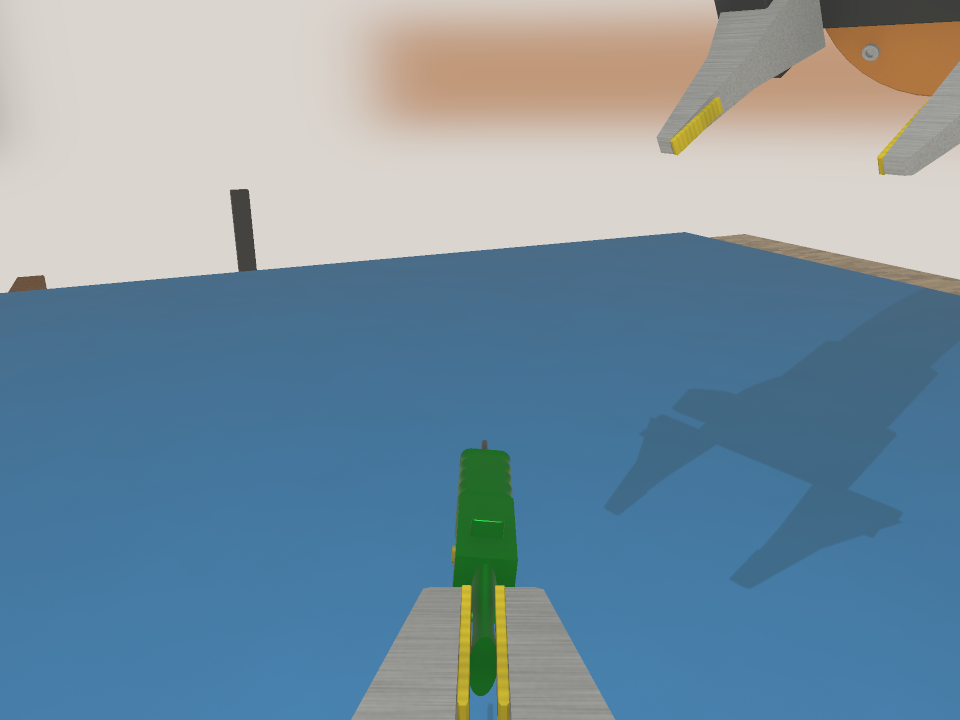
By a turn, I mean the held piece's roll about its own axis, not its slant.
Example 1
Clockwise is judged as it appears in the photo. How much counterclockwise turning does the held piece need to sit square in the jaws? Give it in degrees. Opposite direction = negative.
5
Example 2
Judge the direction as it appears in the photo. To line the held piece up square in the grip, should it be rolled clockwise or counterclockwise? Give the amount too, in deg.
counterclockwise, 5 degrees
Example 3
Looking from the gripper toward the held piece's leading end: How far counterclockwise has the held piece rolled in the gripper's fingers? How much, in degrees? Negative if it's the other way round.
-5
